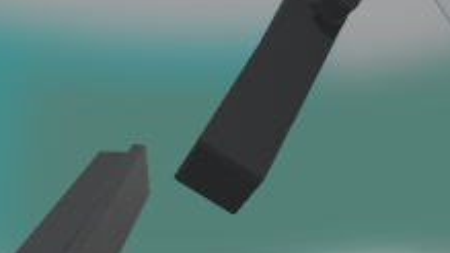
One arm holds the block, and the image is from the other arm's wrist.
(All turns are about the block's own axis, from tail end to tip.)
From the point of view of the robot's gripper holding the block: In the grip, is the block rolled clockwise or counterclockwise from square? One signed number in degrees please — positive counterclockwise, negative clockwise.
-10

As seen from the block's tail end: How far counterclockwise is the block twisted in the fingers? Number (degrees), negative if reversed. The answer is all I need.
-10

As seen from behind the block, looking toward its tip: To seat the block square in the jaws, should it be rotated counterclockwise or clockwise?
counterclockwise
